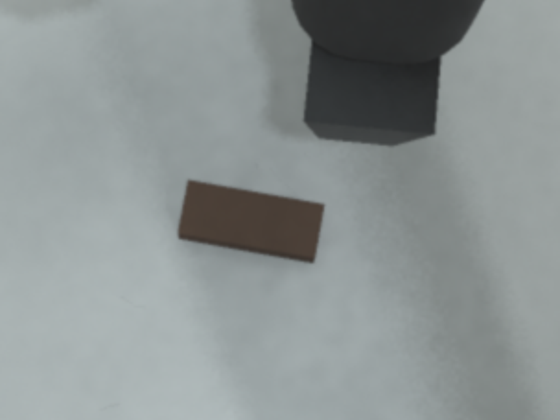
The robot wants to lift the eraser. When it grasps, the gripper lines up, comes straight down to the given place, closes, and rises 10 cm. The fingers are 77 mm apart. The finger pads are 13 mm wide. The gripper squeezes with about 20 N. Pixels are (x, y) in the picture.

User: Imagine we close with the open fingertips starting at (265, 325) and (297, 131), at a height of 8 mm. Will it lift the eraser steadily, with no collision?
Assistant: Yes.
